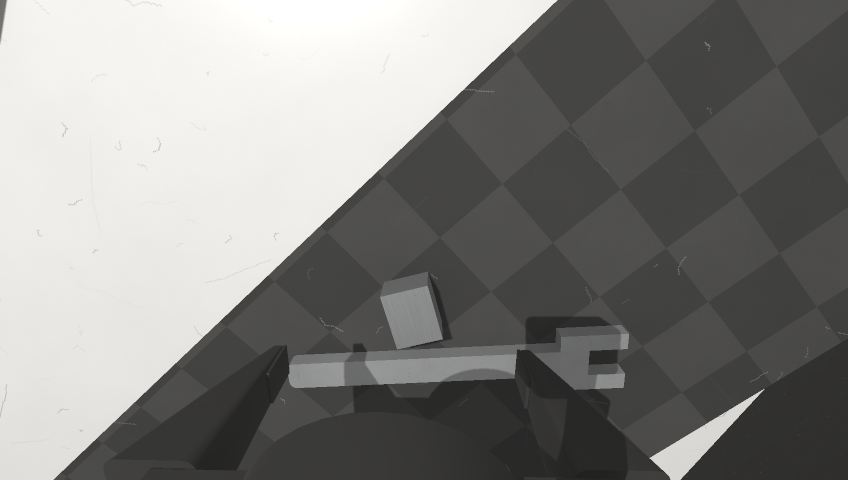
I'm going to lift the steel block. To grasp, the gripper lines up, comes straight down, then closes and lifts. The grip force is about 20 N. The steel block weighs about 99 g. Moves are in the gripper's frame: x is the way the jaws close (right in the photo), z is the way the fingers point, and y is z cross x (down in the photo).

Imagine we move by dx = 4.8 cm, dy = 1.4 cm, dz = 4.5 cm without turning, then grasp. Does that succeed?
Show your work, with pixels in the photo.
Open fingertips: (414, 332) and (590, 335)
Their height above the table: 1.4 cm
Way in: a finger hits the steel block at (413, 345).
Answer: No

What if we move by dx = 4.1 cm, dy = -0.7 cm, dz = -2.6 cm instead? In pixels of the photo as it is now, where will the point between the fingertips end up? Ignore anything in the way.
(523, 393)

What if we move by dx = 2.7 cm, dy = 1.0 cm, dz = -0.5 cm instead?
(470, 392)

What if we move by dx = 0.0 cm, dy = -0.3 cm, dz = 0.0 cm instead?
(400, 353)
